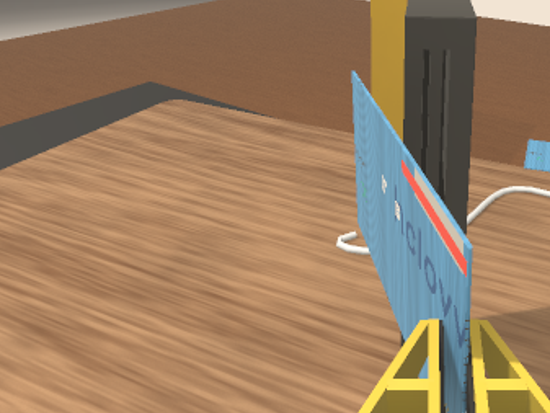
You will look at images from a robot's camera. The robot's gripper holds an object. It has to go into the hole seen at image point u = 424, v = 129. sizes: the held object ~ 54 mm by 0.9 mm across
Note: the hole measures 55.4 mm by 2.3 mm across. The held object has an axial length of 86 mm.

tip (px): (356, 149)
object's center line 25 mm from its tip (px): (376, 191)
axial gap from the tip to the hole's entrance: 9 mm
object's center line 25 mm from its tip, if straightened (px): (344, 191)
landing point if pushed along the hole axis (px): (359, 137)
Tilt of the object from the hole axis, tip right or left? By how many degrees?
left, 20.6 deg
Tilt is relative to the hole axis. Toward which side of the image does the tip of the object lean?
Left
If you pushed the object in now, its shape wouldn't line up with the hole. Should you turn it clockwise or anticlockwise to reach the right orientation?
Turn it clockwise.
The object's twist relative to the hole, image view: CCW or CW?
CCW
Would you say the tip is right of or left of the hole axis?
left
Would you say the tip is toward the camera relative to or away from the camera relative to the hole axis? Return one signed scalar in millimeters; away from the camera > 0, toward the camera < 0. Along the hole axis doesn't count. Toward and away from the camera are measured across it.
+7
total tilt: 20.6 deg
